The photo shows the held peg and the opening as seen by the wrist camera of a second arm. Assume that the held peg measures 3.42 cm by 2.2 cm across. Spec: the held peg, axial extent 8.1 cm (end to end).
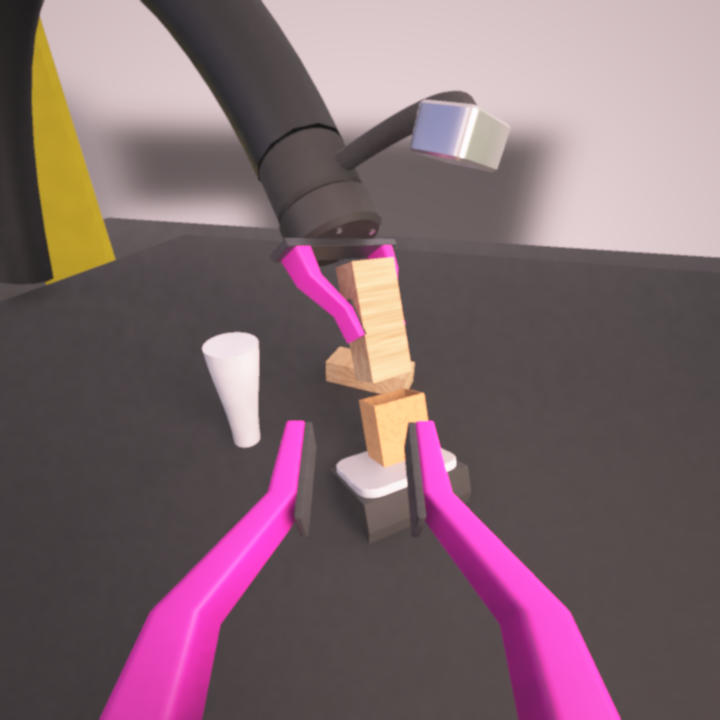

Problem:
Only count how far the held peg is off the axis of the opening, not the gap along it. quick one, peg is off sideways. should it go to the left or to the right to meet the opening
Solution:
to the right
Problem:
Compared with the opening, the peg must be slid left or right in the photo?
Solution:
Right
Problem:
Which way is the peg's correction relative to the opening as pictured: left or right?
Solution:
Right
